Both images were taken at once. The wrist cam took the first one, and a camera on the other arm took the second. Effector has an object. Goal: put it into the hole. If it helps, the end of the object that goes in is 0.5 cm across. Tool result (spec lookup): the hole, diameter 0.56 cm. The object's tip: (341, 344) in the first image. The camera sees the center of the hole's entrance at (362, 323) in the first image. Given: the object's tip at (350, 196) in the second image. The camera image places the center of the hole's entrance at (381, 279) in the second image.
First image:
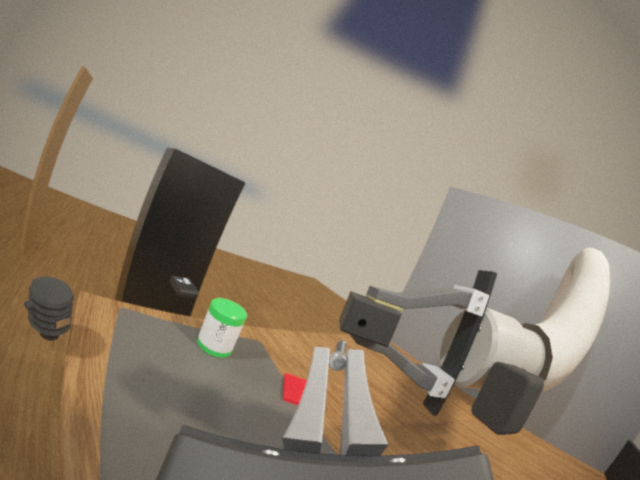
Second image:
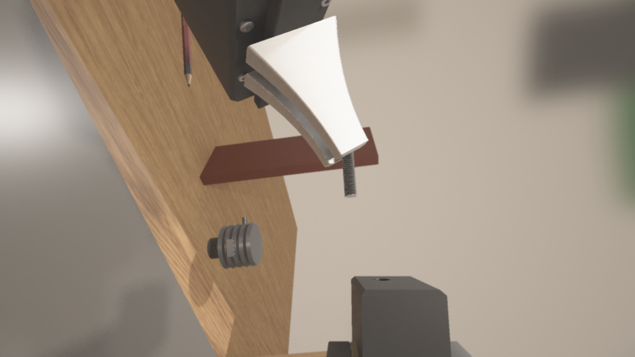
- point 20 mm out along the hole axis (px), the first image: (366, 331)
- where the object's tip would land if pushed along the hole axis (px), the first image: (340, 330)
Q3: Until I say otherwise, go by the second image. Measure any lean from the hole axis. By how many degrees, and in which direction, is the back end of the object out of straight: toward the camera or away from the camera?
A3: 4°, away from the camera
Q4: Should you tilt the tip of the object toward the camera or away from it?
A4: away
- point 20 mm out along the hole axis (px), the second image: (379, 219)
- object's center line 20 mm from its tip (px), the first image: (338, 358)
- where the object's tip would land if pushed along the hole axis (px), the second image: (351, 275)
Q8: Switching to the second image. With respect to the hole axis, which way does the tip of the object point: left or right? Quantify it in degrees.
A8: right, 3°
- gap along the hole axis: 29 mm
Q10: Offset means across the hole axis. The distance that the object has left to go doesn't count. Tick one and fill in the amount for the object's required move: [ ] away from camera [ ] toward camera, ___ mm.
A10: Toward camera, 9 mm
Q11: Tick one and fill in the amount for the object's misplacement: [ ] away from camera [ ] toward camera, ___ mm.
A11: Away from camera, 9 mm
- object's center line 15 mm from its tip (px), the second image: (348, 159)
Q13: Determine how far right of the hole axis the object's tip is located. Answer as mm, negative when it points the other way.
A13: -10
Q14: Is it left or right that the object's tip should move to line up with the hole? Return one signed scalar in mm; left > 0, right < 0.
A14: -10
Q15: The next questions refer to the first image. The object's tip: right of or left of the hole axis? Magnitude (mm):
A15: left, 13 mm
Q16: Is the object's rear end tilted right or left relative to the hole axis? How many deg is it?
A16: left, 5°
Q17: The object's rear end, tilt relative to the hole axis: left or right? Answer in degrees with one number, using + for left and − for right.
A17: 5
